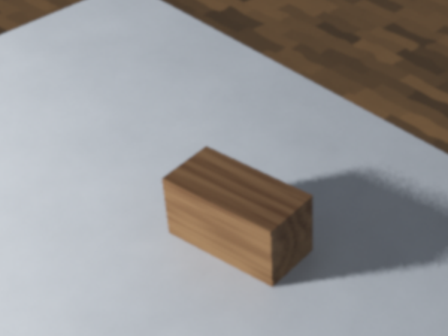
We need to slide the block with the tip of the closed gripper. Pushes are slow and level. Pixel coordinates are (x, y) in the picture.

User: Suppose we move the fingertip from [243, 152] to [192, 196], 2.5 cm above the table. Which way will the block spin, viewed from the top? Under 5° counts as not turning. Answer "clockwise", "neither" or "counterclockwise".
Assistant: counterclockwise
